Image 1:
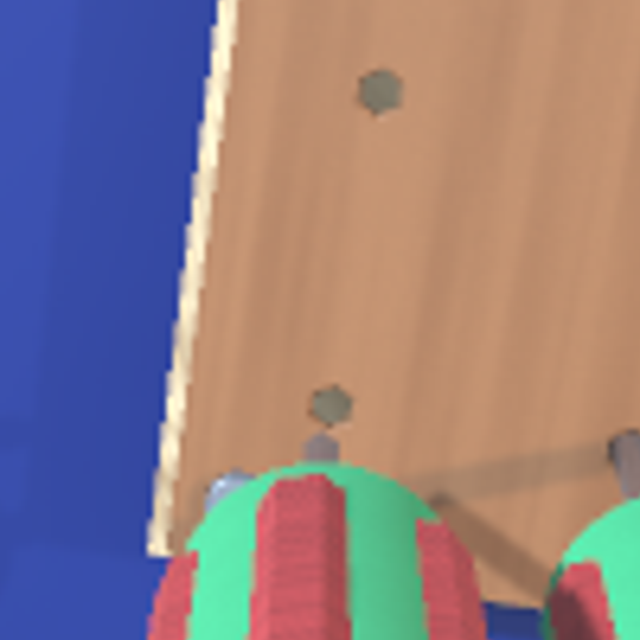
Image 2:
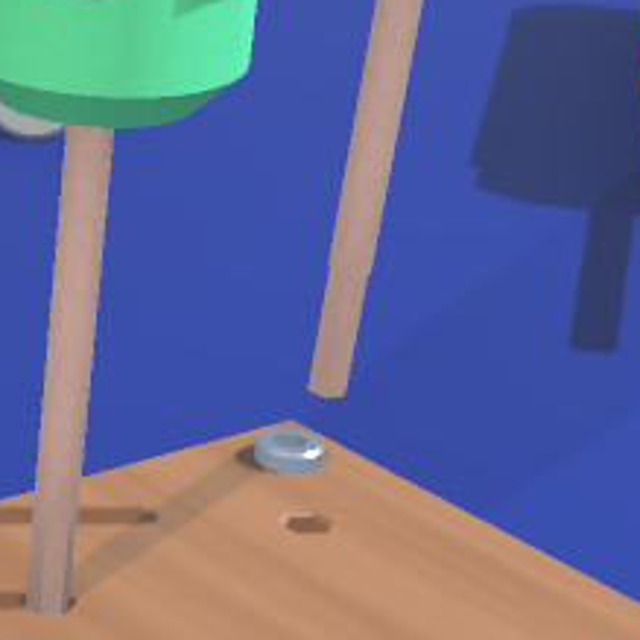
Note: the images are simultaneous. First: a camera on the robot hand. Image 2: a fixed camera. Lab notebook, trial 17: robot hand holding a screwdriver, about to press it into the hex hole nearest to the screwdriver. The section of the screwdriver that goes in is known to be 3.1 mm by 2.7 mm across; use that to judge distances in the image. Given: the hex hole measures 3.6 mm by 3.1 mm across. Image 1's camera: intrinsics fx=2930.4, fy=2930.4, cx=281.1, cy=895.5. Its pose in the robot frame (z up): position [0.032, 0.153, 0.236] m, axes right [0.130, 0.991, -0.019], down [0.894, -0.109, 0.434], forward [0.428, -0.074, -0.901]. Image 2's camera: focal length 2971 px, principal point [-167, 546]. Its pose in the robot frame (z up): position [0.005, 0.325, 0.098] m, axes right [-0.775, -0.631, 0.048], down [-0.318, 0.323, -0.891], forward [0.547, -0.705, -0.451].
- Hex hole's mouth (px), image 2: [306, 522]
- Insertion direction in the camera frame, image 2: [-0.05, 0.89, 0.45]
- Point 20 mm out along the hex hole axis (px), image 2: [338, 275]
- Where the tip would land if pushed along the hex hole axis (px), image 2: [309, 518]
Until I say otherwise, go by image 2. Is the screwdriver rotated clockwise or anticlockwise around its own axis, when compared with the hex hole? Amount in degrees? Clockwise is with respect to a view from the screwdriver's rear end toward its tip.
Hard to tell from this view: probably between 0.0° and 33.0° anticlockwise. I'd look again from closer, or from another side.
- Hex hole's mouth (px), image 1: [332, 409]
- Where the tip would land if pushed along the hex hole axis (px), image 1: [322, 412]
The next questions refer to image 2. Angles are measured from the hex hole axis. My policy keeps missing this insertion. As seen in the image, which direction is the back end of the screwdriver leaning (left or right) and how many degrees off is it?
Right, 2.6 degrees
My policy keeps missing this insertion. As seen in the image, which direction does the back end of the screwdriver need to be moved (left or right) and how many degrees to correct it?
Left, 2.6 degrees
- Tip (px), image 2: [326, 390]
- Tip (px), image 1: [321, 450]
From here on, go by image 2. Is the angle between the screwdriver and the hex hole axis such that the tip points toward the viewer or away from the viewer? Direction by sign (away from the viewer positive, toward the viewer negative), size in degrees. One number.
+2.4
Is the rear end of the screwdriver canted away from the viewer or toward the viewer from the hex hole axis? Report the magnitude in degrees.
Toward, 2.4°
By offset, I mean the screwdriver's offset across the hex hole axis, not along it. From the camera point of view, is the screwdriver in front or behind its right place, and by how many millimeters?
Behind, 0.8 mm
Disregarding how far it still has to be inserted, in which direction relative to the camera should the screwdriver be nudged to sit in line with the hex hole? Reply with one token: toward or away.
toward
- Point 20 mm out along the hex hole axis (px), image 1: [331, 483]
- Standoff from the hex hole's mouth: 10.5 mm
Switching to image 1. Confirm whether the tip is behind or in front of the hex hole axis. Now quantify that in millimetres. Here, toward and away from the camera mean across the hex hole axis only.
Behind, 0.3 mm
